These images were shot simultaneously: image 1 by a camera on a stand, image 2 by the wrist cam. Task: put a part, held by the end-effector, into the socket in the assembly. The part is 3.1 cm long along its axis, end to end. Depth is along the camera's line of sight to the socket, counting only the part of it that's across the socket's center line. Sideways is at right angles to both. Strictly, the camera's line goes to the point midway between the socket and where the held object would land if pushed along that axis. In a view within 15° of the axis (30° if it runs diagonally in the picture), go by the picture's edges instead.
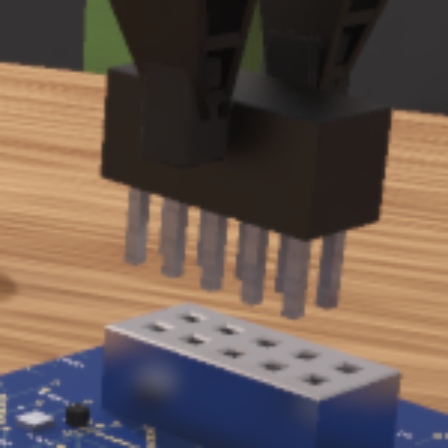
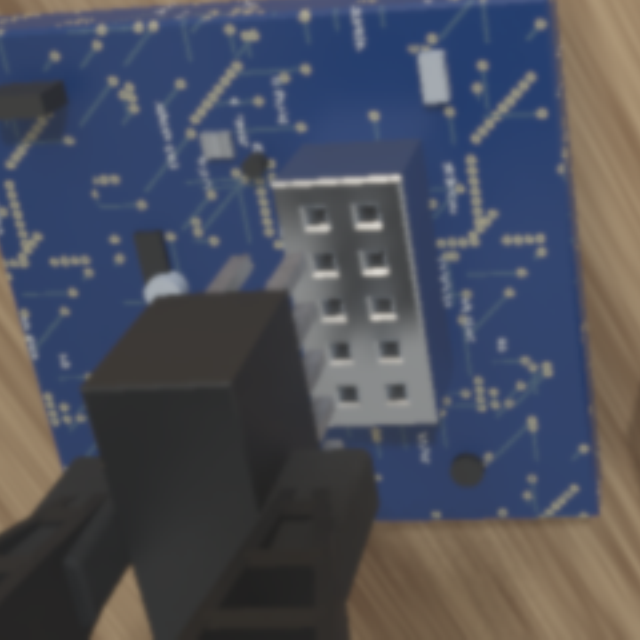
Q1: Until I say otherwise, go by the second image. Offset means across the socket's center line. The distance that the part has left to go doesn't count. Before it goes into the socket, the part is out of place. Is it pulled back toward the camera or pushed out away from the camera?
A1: Pushed out
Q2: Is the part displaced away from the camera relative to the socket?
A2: Yes
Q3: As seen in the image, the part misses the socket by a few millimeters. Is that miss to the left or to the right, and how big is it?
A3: To the left, 5.3 mm
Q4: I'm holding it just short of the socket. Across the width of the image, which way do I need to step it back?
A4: To the right.
